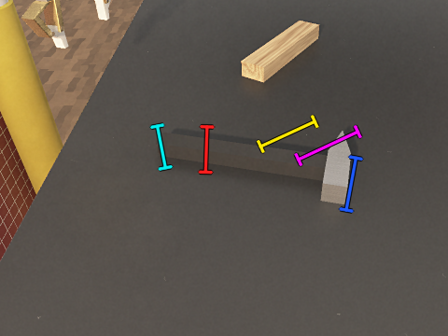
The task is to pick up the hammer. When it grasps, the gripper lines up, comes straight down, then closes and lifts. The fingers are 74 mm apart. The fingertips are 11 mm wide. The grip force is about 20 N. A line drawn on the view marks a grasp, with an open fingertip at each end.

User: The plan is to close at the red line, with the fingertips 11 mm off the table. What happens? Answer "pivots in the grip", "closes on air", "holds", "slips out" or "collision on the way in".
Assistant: pivots in the grip
